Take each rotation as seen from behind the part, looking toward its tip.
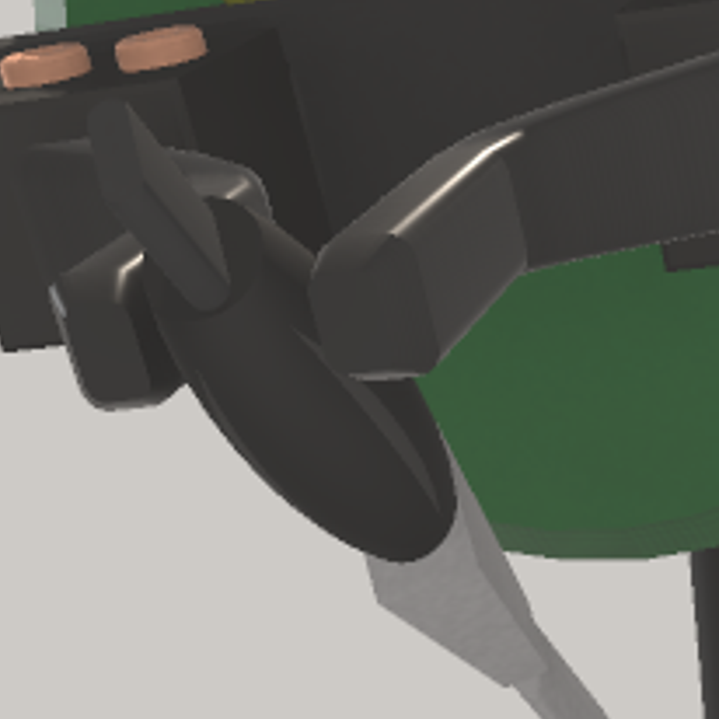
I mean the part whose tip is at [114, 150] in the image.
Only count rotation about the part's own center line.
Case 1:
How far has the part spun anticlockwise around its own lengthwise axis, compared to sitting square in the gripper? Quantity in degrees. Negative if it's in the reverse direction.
-19
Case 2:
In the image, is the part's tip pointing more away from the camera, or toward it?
Toward
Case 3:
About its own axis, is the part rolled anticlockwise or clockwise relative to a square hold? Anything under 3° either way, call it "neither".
Clockwise
